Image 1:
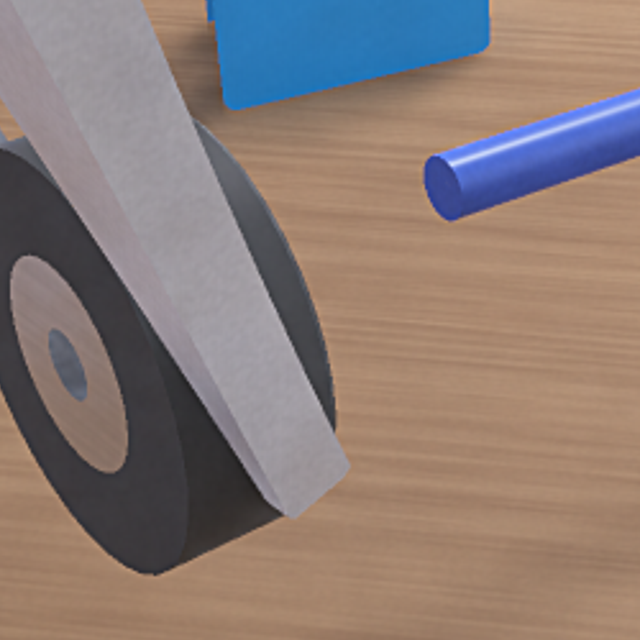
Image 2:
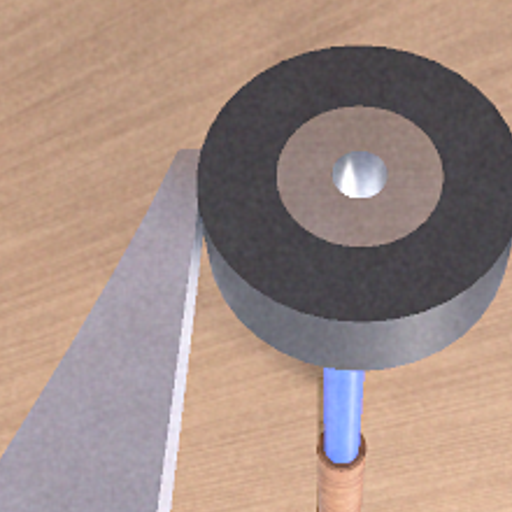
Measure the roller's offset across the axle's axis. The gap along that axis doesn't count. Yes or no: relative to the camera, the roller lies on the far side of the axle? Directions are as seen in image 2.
Yes
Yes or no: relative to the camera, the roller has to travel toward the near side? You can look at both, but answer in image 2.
Yes
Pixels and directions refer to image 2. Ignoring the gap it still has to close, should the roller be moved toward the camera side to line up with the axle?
Yes
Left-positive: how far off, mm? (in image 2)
-1.4 mm
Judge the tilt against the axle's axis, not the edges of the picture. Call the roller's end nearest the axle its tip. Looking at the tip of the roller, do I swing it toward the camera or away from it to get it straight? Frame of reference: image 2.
Away
